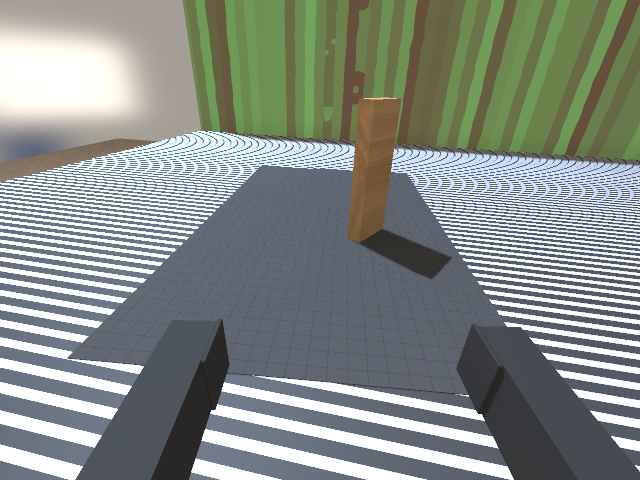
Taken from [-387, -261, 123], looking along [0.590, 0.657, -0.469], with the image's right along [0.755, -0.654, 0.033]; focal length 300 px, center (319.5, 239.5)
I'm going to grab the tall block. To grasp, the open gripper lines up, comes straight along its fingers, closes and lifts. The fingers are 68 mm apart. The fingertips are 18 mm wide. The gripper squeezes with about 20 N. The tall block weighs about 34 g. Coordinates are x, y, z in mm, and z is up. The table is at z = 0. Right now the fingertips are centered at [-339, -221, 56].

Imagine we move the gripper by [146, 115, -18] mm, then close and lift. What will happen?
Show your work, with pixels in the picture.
Open fingertips: [329, 193] and [408, 195]
Their height above the table: 38 mm
Way in: clear.
The fingers overlap it by 16 mm from their tips.
Width at the pads: 22 mm
Once gripped, the pads press on it head-on.
Weight: about 34 g
Center of mass: [372, 172]
The pads can hold that.
Answer: It's held firmly, and lifts cleanly.
